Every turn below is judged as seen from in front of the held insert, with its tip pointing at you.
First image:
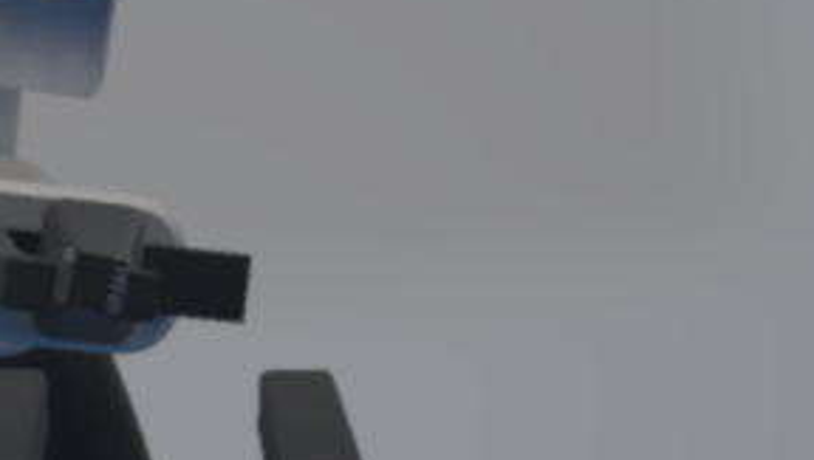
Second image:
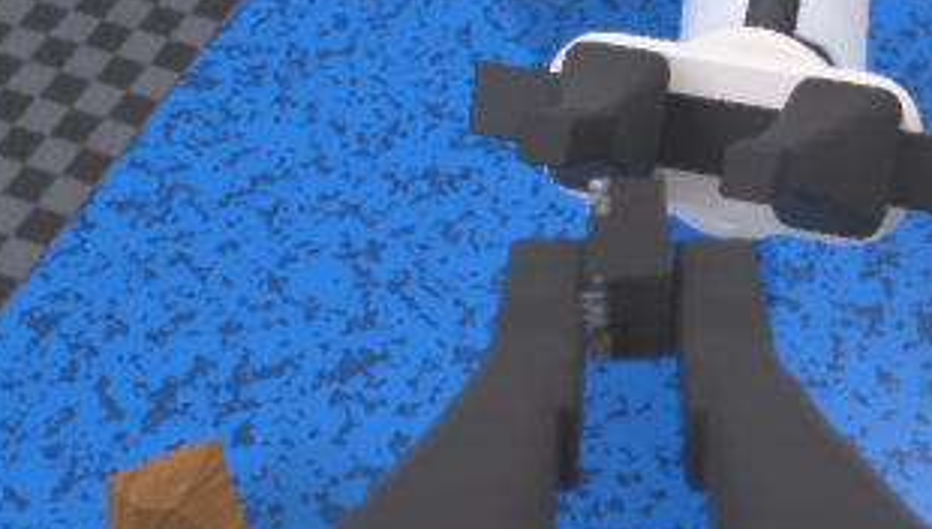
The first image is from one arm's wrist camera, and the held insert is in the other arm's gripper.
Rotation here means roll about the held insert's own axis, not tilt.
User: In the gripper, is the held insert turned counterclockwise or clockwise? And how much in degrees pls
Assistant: 5 degrees clockwise
